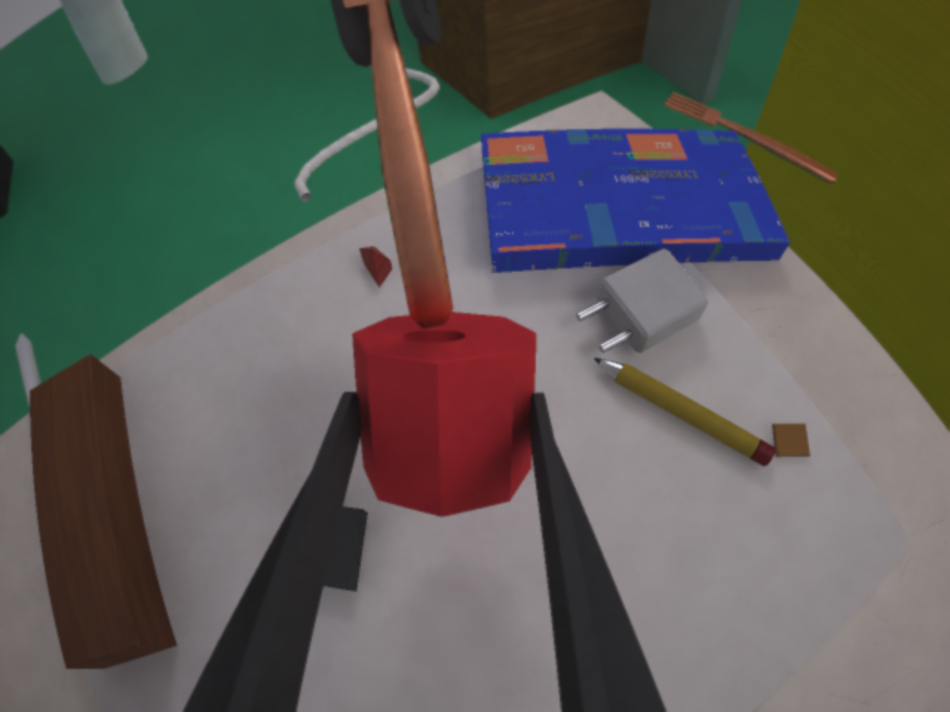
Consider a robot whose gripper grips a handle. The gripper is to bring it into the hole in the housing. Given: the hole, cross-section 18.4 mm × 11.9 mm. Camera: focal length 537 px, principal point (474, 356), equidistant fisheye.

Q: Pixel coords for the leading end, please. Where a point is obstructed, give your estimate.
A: (433, 324)

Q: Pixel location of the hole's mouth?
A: (434, 335)

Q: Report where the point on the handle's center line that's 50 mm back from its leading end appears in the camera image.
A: (402, 152)

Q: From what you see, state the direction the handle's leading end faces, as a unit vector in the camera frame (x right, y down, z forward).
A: [0.14, 0.89, 0.42]

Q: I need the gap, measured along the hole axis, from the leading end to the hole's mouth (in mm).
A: 3 mm

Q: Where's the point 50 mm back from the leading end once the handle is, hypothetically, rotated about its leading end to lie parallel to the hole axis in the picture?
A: (431, 150)

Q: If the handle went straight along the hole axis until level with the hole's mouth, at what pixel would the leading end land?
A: (434, 335)

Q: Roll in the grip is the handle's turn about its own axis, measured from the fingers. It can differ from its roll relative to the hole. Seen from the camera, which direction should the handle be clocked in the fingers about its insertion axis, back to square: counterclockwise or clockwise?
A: clockwise

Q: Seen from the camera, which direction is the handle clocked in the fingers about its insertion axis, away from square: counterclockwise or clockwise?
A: counterclockwise

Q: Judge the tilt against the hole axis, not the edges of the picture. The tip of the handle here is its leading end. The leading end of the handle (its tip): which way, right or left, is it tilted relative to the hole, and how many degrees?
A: Right, 9°

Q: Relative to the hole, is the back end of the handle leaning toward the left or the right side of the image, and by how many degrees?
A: Toward the left side, 9 degrees

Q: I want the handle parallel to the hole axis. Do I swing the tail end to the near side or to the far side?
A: Far side

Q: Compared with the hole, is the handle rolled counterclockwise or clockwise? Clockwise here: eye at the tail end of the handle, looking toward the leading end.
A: Counterclockwise

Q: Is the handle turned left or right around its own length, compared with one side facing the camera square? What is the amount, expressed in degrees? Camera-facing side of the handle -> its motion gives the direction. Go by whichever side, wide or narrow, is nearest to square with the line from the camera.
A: Right, 3°
